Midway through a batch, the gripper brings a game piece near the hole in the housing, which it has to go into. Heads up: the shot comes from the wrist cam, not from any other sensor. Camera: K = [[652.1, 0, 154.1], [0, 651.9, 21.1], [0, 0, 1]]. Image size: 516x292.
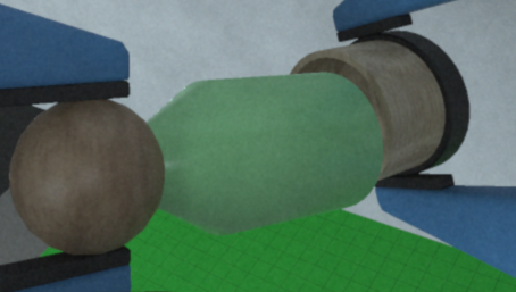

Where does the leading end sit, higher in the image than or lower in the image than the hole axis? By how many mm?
3.5 mm lower
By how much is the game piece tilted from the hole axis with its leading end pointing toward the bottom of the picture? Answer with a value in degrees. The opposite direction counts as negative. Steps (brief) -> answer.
Leading end at (329, 139)
50 mm back along its center line: (86, 174)
If it were straight, that would be at (91, 210)
The difference has a component of 36.4 px toward the top of the picture
At about 7.14 px/mm, that's 36.4 / 7.14 = 5.1 mm
Its back end leans asin(5.1 / 50) = 6° that way, so its leading end points toward the bottom of the picture
Final answer: 6
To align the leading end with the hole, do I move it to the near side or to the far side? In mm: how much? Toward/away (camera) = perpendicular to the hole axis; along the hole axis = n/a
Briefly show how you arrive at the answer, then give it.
Leading end at (329, 139), hole at (333, 119)
Gap along the axis ≈ 12.5 mm
Pushed straight in, it lands at (372, 126)
Its miss has a component of 35.3 px to the near side
Scale that way ≈ 3.79 px/mm
Offset = 35.3 / 3.79 = 9.3 mm
Final answer: 9.3 mm to the far side
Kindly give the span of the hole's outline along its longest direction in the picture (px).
127
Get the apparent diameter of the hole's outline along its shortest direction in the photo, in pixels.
92
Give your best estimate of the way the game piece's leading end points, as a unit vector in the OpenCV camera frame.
[0.85, 0.00, 0.53]
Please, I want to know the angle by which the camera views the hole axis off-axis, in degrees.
43
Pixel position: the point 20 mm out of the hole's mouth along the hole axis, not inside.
(262, 138)
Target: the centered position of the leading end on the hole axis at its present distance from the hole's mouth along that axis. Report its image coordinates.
(290, 130)
